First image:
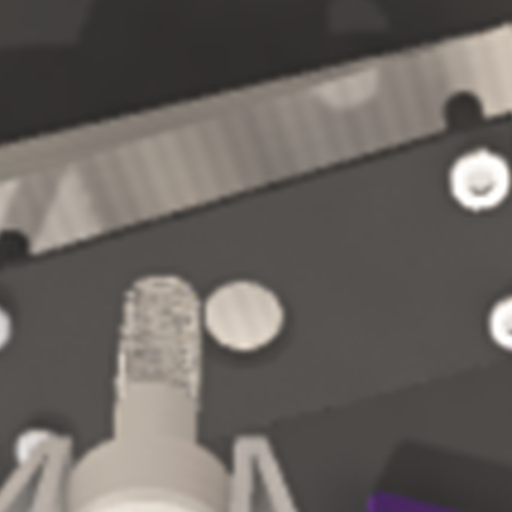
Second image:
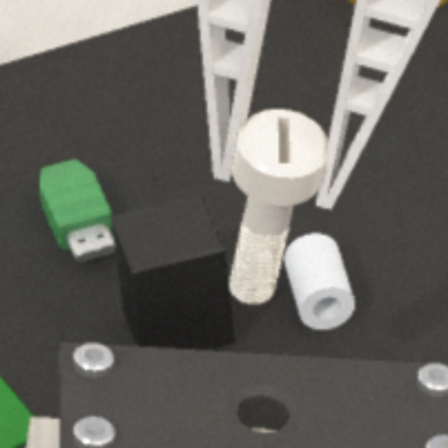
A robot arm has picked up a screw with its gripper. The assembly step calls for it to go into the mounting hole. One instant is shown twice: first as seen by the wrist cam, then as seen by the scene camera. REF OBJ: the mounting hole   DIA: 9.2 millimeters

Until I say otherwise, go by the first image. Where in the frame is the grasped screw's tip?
(162, 306)

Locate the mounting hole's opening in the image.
(242, 321)

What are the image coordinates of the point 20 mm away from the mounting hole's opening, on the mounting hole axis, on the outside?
(236, 405)

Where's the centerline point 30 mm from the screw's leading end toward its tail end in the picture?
(151, 495)

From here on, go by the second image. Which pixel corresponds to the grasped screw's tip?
(251, 287)

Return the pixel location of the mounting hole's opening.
(263, 410)

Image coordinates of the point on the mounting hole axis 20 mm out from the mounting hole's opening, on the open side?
(281, 324)

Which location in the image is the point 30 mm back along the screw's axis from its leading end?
(276, 173)

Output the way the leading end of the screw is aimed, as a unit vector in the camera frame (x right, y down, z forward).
[-0.28, 0.70, 0.66]

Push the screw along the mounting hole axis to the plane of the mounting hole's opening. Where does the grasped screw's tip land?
(237, 360)

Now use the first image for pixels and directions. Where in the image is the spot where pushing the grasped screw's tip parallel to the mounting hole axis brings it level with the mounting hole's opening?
(174, 239)

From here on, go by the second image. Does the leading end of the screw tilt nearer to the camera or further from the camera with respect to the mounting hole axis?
further

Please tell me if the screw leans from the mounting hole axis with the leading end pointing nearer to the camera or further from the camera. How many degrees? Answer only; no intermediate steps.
further, 9°

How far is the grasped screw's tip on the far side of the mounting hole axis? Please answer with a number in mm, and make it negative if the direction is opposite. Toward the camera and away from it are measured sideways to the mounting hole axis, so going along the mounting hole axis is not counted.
+11.4

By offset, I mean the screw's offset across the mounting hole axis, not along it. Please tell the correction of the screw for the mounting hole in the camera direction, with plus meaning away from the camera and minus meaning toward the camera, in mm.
-11.4 mm

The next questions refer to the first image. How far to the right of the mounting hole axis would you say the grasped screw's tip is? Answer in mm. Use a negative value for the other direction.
-9.1
